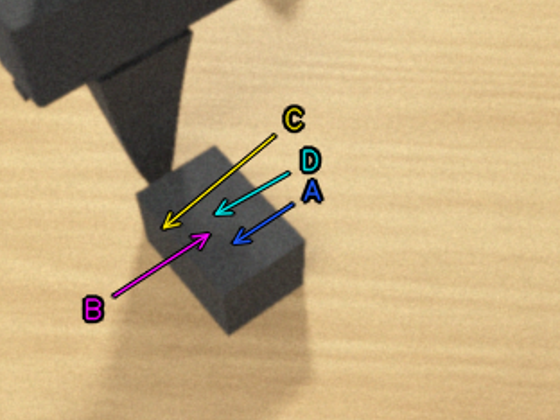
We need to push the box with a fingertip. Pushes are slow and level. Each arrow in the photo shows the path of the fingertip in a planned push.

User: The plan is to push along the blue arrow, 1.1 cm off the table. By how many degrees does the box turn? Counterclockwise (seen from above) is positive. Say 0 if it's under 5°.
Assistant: 0
